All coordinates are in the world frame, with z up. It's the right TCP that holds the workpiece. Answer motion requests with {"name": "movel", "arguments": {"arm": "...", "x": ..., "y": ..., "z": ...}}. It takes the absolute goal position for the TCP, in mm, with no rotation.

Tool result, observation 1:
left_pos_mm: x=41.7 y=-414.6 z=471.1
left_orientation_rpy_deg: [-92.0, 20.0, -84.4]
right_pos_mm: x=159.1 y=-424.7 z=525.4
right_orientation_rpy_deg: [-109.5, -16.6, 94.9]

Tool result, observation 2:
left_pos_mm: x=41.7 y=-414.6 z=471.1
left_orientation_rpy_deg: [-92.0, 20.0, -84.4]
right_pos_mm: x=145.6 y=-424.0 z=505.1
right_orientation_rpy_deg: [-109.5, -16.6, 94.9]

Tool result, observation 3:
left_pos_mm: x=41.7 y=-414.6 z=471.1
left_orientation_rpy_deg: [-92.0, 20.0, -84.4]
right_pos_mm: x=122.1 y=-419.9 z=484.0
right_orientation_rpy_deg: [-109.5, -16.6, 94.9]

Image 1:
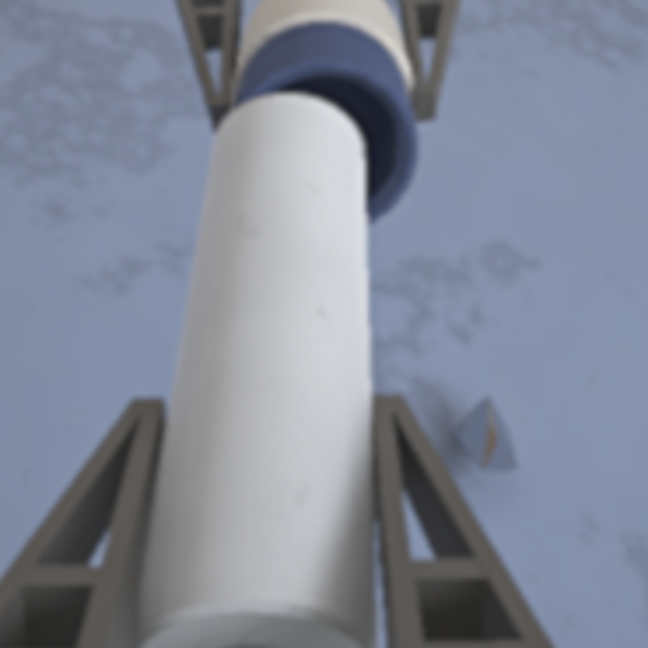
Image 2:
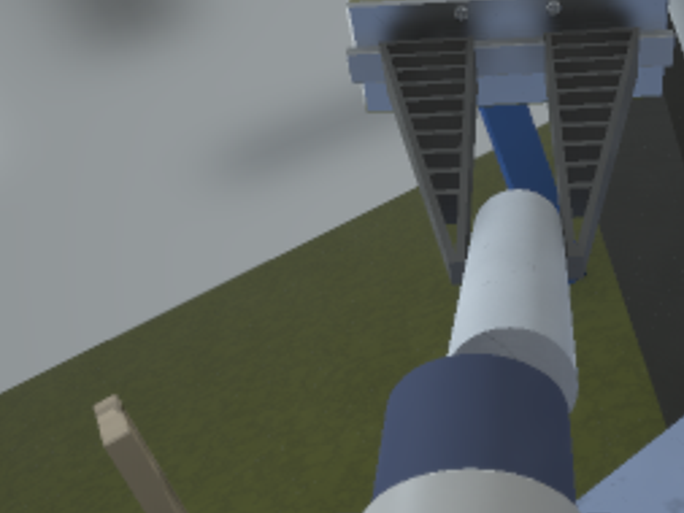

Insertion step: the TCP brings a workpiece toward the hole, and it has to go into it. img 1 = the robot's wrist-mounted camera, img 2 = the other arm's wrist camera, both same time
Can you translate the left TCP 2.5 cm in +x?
{"name": "movel", "arguments": {"arm": "left", "x": 66.7, "y": -414.6, "z": 471.1}}
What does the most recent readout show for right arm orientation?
[-109.5, -16.6, 94.9]
